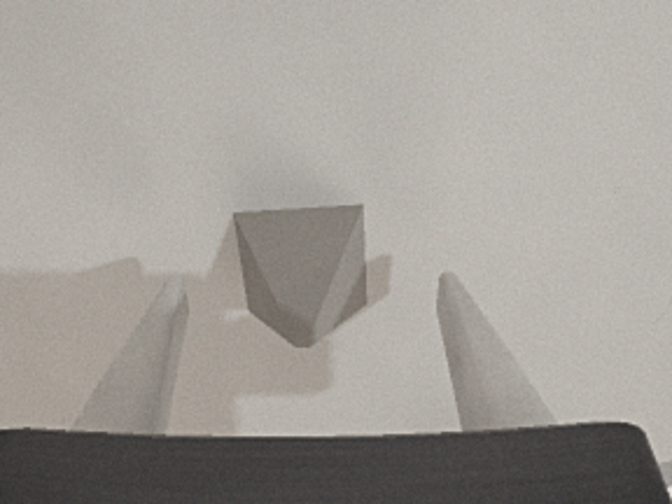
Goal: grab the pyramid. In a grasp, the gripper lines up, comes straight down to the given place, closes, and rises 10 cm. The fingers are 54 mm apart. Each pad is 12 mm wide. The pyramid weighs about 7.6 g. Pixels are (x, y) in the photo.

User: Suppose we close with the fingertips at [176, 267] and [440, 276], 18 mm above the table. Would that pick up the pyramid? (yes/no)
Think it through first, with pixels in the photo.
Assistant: Way in: clear.
The fingers overlap it by 3 mm from their tips.
They only catch its edge, so the first finger pushes it aside.
Answer: no
